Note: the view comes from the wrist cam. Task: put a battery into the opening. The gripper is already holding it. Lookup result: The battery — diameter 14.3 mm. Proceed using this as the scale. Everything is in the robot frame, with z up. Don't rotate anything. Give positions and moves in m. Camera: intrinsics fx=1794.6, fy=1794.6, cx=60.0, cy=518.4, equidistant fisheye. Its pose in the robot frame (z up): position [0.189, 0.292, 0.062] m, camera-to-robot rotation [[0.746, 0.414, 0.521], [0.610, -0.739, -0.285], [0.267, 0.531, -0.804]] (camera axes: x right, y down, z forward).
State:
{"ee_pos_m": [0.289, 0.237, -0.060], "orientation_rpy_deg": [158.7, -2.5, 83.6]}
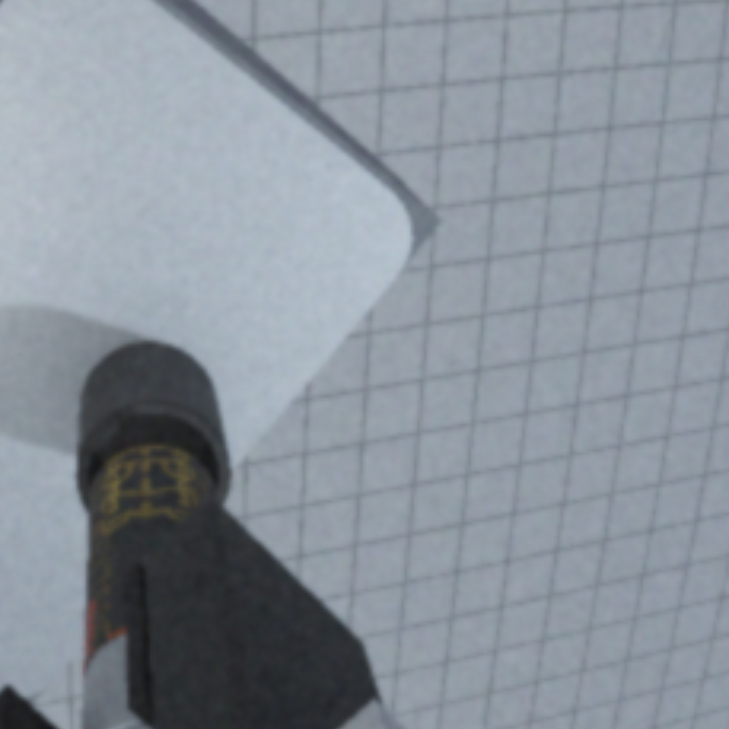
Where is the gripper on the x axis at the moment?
0.289 m
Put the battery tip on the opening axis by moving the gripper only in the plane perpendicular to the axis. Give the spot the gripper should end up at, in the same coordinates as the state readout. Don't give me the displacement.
[0.289, 0.237, -0.060]
